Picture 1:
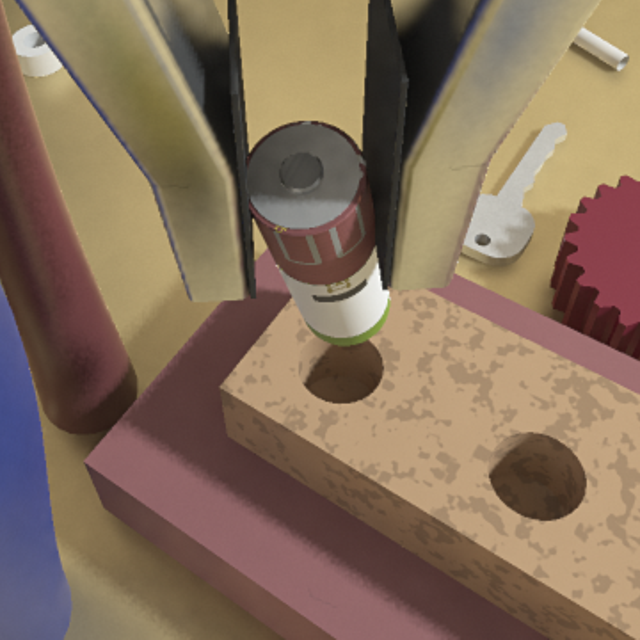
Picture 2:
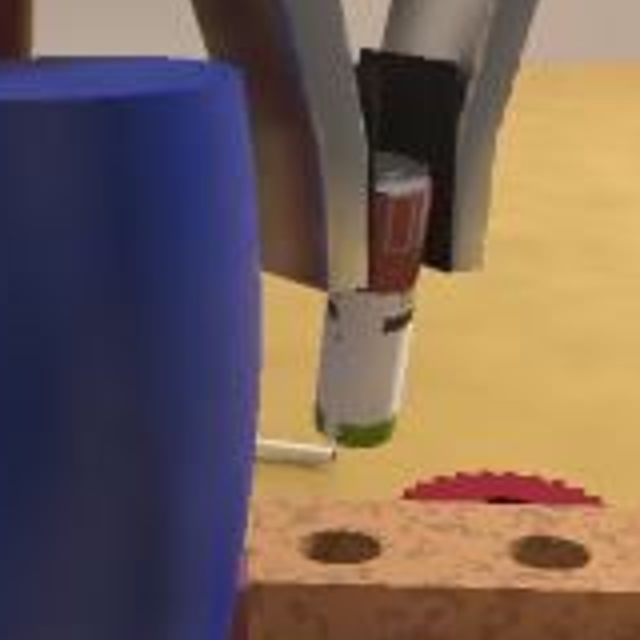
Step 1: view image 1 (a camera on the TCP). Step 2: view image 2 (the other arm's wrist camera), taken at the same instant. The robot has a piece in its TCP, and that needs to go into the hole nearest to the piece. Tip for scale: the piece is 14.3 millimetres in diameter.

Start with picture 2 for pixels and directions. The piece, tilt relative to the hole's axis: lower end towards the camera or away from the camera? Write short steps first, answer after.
If it were straight, the piece would be seen about 71° from end-on
It's seen about 52° from end-on
Its back end leans 71 - 52 = 19° towards the camera, so its lower end points away from the camera
=> away
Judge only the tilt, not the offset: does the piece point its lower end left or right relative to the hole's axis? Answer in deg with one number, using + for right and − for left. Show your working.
Lower end at (354, 424)
50 mm back along its center line: (387, 172)
If it were straight, that would be at (361, 136)
The difference has a component of 25.2 px right
At about 6.34 px/mm, that's 25.2 / 6.34 = 4.0 mm
Its back end leans asin(4.0 / 50) = 5° that way, so its lower end points left
=> -5
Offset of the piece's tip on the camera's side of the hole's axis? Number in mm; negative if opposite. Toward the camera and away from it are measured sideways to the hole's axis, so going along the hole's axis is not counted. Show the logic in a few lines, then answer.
Picture 2: lower end at (354, 424), hole at (338, 547)
Picture 1: lower end at (345, 303), hole at (340, 366)
Let g be the gap along the axis, d the offset away from picture 2's camera, and s the offset to the right in picture 2
s ≈ 2.0 mm
In picture 2 it looks 21.3 mm out along the axis: 0.92 g + 0.39 d = 21.3
In picture 1 it looks 0.5 mm across the axis (right is positive): 0.53 d + 0.85 s = 0.5
Solving: g = 24.1 mm, d = -2.3 mm
=> 2.3
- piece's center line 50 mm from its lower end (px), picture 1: (302, 175)
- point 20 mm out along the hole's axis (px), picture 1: (342, 302)
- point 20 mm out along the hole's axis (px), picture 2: (342, 442)
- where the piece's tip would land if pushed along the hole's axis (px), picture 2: (349, 552)
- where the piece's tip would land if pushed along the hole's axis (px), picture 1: (342, 380)
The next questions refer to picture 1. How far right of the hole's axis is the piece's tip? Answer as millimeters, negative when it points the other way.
0.5
